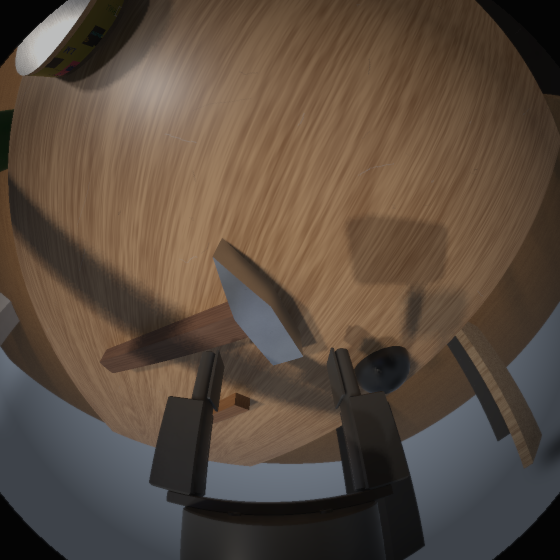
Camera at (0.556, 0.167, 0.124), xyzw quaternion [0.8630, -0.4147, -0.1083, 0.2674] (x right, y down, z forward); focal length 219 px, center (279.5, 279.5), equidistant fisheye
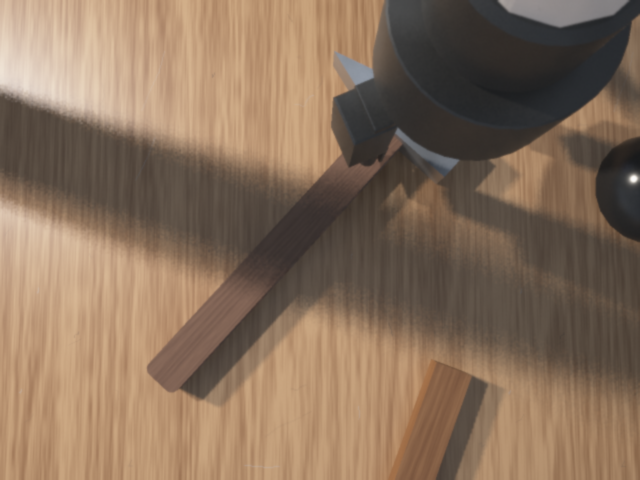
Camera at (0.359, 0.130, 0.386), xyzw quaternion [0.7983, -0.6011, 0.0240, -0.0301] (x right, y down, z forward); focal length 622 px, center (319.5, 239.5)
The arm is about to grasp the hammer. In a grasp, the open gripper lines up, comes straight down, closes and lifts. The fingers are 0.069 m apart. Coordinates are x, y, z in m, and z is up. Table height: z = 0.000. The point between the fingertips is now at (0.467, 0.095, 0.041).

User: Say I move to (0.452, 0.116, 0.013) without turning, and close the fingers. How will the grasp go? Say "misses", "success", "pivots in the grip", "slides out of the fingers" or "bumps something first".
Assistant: bumps something first
